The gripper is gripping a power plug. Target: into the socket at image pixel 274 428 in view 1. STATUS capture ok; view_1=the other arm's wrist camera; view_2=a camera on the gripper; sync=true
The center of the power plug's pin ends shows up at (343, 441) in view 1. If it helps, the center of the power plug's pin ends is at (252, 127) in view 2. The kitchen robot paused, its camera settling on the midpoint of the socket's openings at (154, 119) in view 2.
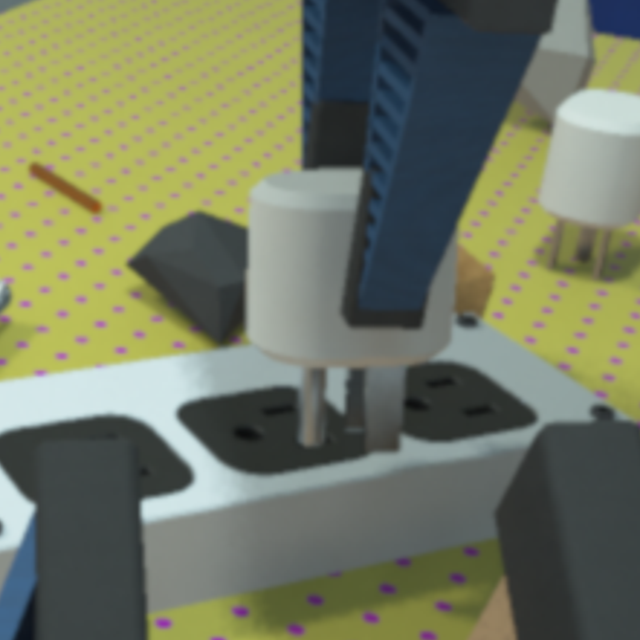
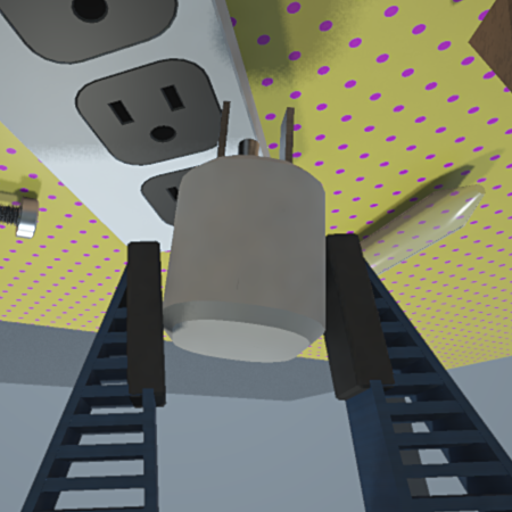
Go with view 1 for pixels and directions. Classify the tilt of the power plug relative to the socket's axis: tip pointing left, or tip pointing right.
right
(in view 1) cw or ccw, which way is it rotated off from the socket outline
cw
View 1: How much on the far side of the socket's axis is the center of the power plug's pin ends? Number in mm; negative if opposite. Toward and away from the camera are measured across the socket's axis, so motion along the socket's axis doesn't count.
-18.3
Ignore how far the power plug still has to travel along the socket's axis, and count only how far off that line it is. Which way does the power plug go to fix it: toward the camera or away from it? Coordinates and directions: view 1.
Away from the camera, 18.3 mm.
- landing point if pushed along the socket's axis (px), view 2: (247, 95)
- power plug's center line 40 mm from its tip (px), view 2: (238, 306)
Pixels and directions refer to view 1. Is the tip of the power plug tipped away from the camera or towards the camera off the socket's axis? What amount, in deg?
towards, 9°
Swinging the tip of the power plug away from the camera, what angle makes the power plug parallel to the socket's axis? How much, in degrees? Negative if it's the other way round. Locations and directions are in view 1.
9
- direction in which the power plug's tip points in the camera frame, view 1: [0.01, 0.95, 0.31]
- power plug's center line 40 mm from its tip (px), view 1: (353, 220)
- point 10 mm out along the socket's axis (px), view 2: (156, 153)
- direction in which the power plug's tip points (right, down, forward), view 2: [0.14, -0.90, 0.42]
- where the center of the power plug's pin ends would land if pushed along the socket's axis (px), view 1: (336, 485)
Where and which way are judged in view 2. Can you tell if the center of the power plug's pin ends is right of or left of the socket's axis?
right
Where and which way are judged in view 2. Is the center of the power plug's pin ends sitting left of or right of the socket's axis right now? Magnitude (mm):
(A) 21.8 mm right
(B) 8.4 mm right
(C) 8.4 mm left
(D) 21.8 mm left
A
